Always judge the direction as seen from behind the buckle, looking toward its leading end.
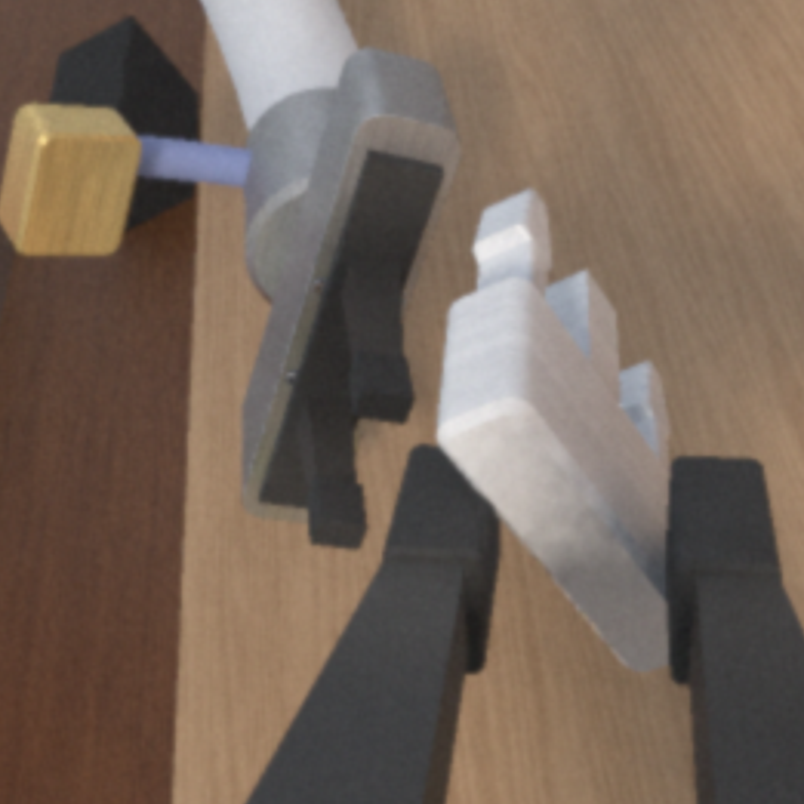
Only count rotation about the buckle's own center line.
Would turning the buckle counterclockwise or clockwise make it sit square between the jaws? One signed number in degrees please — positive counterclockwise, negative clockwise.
-29

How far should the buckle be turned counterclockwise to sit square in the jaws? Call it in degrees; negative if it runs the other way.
-29
